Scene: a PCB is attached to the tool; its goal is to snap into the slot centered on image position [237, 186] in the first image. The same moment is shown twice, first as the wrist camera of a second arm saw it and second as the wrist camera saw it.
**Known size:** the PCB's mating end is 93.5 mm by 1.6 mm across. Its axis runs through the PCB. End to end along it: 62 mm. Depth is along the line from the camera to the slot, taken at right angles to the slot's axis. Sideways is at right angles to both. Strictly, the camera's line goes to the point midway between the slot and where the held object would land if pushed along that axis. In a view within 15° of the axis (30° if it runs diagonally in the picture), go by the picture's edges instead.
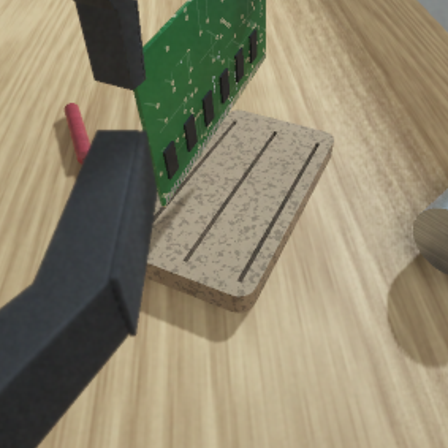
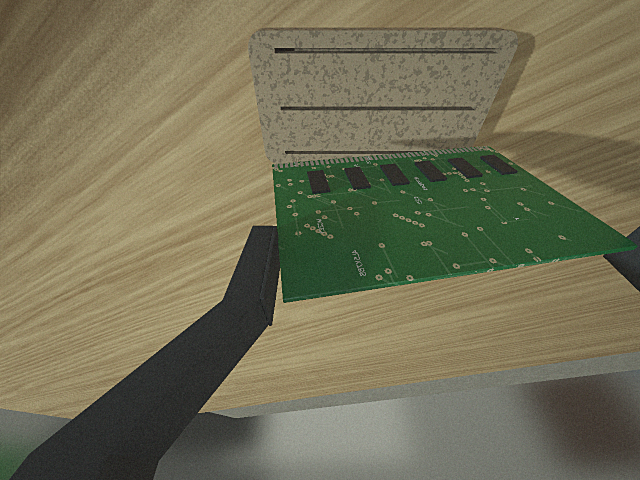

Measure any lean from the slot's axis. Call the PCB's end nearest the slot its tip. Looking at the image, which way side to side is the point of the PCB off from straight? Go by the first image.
Right
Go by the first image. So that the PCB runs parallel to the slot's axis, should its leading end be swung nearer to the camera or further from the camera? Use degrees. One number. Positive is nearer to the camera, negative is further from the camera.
9
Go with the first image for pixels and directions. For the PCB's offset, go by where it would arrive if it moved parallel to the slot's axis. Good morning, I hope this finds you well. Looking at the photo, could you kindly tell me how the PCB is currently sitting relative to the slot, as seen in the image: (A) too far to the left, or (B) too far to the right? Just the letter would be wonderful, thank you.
A
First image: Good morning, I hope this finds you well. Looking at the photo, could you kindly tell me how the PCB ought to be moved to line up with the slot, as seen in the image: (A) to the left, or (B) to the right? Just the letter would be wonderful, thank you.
B
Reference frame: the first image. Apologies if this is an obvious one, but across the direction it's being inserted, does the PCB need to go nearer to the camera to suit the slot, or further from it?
nearer
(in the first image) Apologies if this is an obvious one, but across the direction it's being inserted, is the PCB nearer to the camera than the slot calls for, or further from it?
further
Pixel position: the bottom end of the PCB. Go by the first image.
(220, 122)
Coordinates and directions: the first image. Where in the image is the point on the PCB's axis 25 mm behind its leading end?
(216, 73)
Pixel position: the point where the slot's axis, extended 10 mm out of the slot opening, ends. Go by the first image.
(237, 169)
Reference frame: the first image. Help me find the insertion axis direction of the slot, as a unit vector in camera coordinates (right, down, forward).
[-0.02, 0.79, 0.61]
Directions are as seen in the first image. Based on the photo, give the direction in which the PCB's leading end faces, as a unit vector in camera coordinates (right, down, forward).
[0.03, 0.68, 0.74]
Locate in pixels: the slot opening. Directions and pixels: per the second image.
(378, 108)
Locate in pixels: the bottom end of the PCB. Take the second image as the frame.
(385, 156)
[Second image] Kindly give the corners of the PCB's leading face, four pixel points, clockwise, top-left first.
(278, 163), (483, 145), (481, 149), (278, 167)
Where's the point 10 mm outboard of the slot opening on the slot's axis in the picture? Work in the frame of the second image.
(382, 116)
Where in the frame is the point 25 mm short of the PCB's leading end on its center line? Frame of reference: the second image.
(411, 189)
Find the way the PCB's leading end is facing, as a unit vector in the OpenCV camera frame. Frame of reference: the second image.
[-0.17, -0.69, 0.70]
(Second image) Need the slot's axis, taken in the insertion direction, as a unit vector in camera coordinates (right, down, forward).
[0.00, -0.72, 0.70]
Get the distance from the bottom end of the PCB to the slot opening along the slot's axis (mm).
31.3 mm
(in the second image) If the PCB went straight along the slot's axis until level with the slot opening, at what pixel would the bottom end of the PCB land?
(374, 125)
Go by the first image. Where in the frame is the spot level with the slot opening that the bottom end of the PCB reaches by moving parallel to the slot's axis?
(221, 180)
